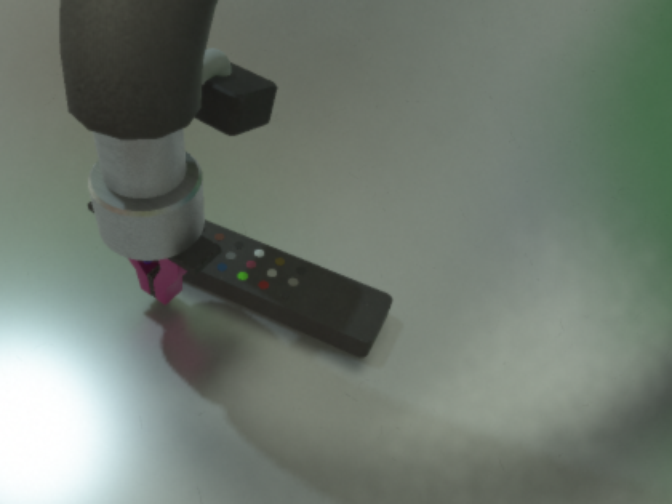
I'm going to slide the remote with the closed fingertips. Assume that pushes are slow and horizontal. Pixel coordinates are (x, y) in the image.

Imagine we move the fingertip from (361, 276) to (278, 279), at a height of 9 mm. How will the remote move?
It slides, and turns clockwise by about 10° (seen from above).
